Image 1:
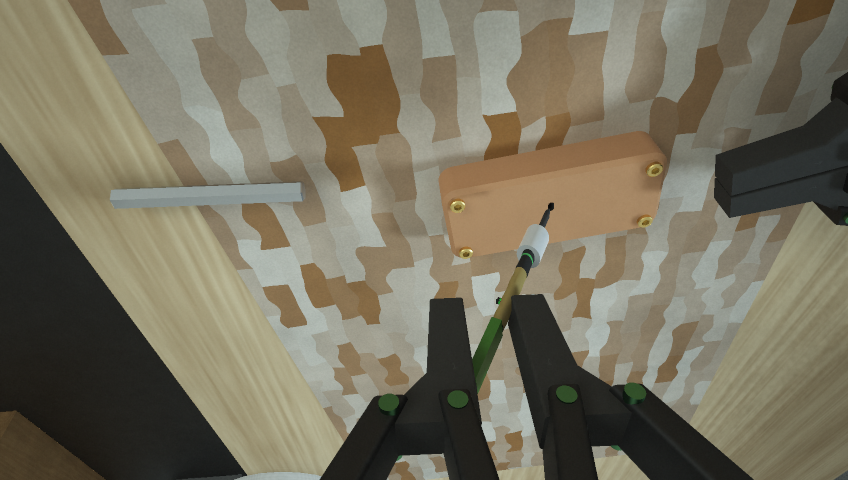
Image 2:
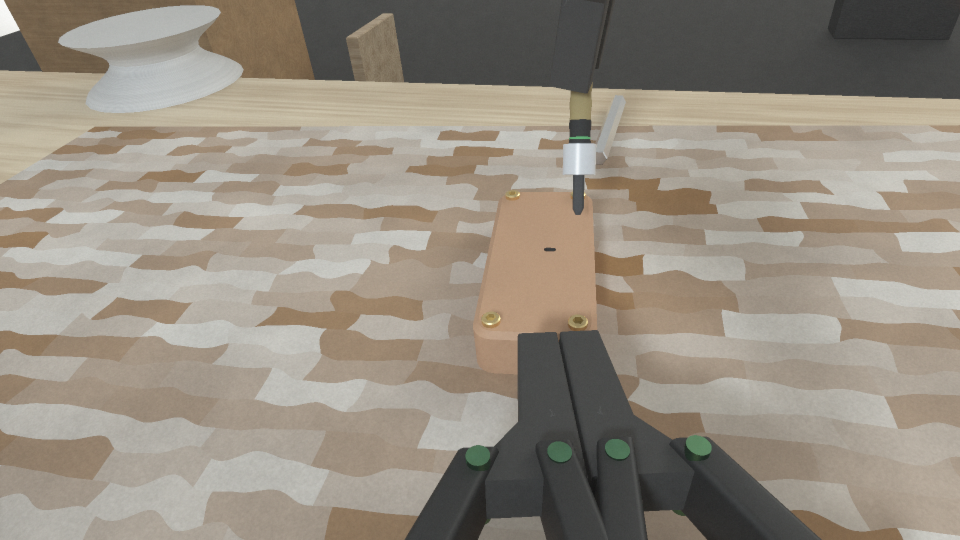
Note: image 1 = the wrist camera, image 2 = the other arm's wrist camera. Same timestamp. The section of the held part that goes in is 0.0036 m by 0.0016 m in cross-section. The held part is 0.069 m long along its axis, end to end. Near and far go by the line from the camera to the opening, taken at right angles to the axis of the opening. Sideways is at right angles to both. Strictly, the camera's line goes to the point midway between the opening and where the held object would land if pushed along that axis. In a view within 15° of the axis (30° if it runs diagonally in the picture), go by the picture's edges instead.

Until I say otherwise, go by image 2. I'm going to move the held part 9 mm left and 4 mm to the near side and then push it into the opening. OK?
No. Swing the held part's rear end 30° to the near side, pivoting on its tip. Then make that move, and guide it straight in.

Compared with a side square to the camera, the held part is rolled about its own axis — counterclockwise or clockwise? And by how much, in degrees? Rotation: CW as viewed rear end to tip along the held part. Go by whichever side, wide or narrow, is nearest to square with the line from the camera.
Hard to tell from this view: somewhere between 26° clockwise and 11° counterclockwise. I'd look again from closer, or from another side.
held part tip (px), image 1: [548, 210]
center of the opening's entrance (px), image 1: [551, 206]
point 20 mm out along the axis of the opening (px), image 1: [566, 244]
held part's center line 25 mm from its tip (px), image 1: [525, 262]
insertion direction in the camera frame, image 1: [-0.07, -0.69, 0.72]
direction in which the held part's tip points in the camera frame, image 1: [0.44, -0.68, 0.58]
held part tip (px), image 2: [577, 214]
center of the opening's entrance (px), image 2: [549, 249]
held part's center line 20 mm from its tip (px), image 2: [579, 152]
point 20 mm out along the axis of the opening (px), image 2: [549, 197]
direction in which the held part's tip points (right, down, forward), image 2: [0.00, 0.99, 0.13]
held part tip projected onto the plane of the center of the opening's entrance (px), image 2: [576, 243]
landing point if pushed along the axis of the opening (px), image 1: [540, 189]

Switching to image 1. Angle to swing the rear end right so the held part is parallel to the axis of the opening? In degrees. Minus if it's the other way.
29

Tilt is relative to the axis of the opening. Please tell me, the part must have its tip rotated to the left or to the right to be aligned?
To the left.
